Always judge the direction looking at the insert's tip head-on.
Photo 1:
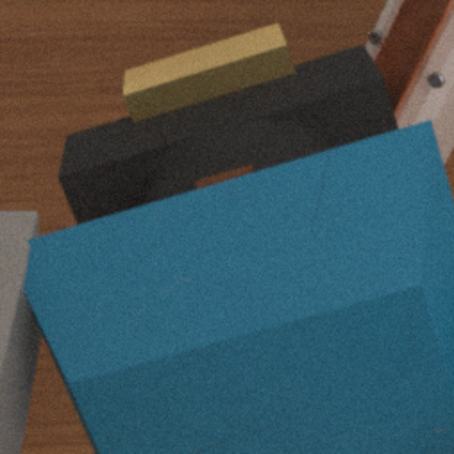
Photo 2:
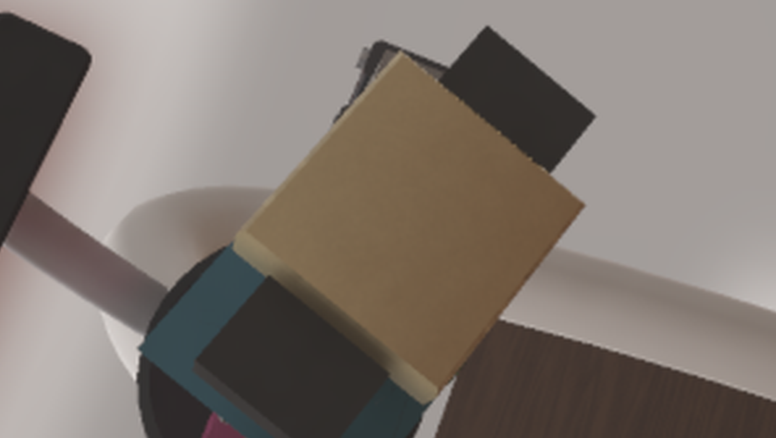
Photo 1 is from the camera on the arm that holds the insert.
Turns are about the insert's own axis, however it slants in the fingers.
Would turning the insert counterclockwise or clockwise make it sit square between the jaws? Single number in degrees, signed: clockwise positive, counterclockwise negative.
-19
